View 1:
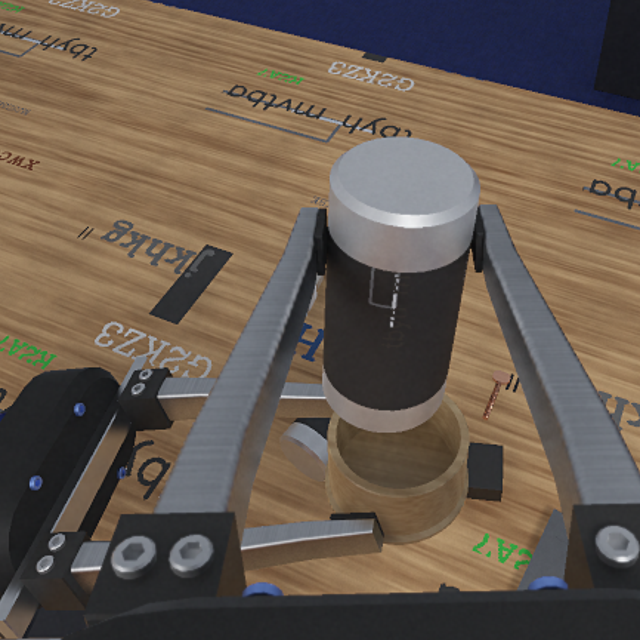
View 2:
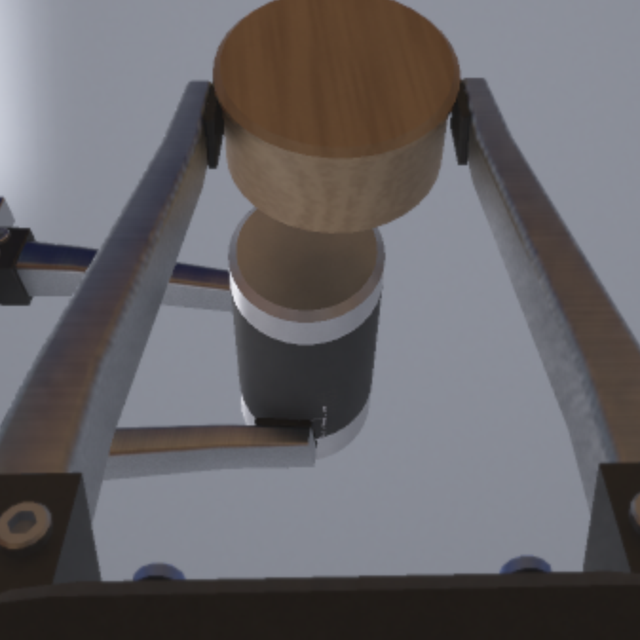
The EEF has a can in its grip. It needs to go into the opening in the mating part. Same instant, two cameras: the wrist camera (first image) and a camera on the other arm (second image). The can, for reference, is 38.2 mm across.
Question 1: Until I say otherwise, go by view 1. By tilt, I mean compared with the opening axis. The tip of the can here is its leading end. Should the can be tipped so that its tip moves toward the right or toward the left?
Its tip should move toward the right.
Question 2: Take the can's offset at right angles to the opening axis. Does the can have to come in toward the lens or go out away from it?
out
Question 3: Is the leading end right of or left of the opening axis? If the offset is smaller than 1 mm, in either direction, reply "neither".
left
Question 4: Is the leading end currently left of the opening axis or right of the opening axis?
left
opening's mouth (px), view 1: [398, 433]
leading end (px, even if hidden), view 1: [383, 385]
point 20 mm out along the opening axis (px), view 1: [400, 394]
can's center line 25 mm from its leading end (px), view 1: [389, 329]
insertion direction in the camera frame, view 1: [-0.03, 0.81, 0.59]
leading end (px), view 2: [307, 247]
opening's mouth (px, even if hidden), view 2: [334, 148]
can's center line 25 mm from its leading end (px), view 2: [306, 302]
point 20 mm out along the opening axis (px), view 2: [332, 205]
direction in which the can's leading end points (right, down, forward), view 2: [0.04, -0.70, -0.72]
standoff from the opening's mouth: 30 mm
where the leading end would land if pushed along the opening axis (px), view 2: [307, 164]
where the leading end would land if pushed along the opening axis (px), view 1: [382, 445]
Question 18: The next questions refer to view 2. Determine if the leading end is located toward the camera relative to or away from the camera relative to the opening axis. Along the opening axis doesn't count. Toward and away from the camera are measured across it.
toward
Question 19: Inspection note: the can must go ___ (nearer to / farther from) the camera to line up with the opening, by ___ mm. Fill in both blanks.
Farther from, 5 mm
